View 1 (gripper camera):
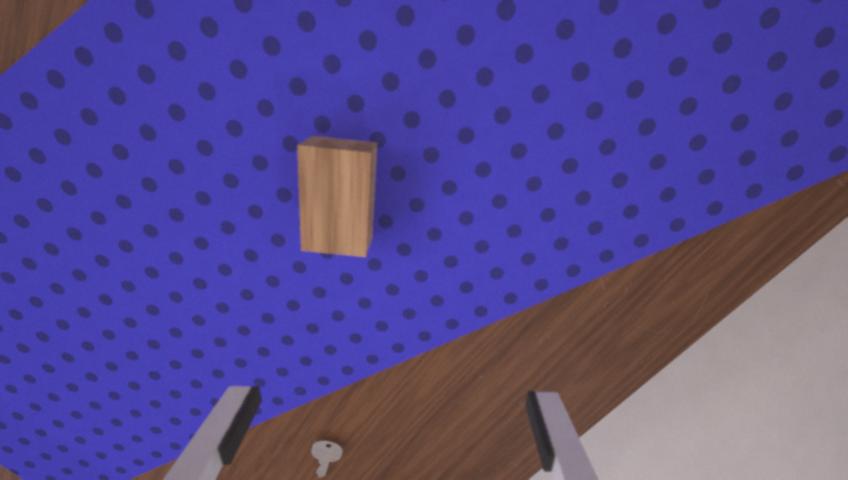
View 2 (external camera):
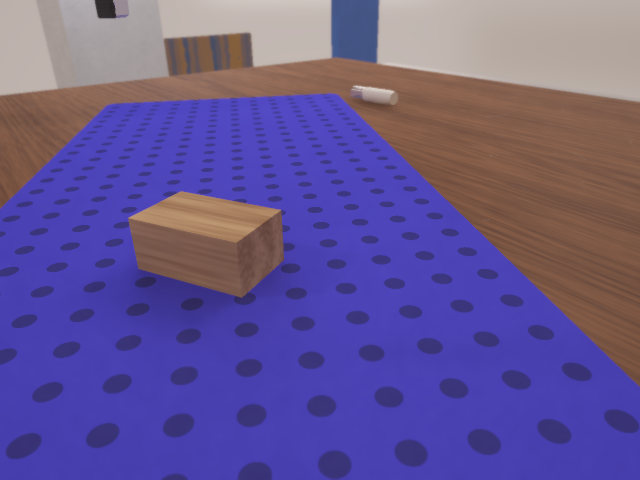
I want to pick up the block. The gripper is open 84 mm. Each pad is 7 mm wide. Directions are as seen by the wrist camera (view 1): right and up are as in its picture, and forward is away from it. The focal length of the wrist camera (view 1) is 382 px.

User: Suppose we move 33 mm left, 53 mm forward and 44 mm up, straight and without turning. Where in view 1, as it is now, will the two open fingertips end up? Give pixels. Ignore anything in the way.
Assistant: (239, 249) and (423, 252)

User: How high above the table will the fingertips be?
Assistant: 21 mm

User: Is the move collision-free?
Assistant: Yes
